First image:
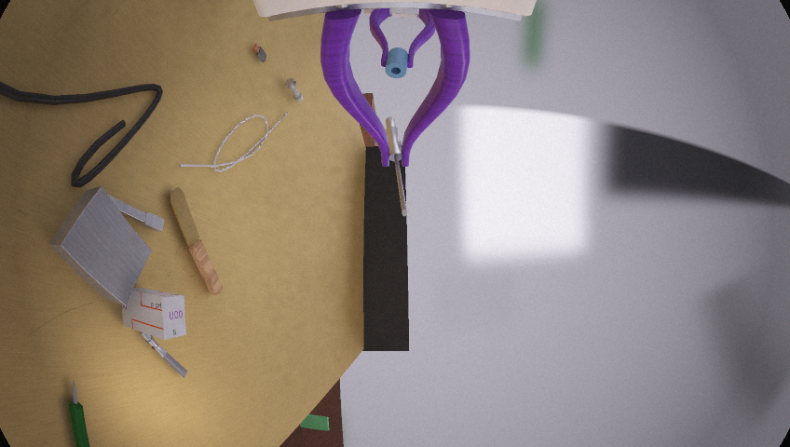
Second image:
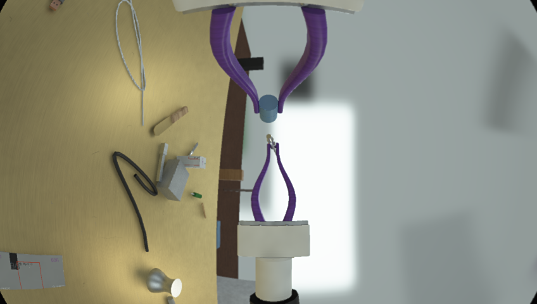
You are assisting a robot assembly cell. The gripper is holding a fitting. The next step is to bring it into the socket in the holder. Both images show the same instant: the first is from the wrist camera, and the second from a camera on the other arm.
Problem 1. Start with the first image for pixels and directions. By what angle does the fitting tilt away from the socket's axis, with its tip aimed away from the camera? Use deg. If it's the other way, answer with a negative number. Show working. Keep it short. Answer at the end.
If it were straight, the fitting would be seen about 49° from end-on
It's seen about 46° from end-on
Its tail end leans 49 - 46 = 3° closer to the camera, so its tip points farther from the camera
Final answer: 3

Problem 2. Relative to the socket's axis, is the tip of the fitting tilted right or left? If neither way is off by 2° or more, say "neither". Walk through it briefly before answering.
Tip at (389, 120)
50 mm back along its center line: (399, 176)
If it were straight, that would be at (382, 179)
The difference has a component of 15.8 px right
At about 1.58 px/mm, that's 15.8 / 1.58 = 10.0 mm
Its tail end leans asin(10.0 / 50) = 12° that way, so its tip points left
Final answer: left
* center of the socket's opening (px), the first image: (395, 70)
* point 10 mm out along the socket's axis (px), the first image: (394, 78)
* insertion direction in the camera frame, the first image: [0.08, -0.94, 0.34]
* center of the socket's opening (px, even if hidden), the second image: (268, 115)
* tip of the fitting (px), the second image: (268, 136)
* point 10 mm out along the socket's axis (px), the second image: (268, 120)
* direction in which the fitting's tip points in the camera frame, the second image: [-0.21, -0.37, -0.91]
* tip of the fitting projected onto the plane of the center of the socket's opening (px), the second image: (268, 113)
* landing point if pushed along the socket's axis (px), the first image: (396, 72)

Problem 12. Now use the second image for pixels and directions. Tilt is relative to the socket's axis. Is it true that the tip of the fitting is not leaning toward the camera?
Yes

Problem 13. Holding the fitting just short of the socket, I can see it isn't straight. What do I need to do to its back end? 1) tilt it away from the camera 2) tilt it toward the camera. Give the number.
1
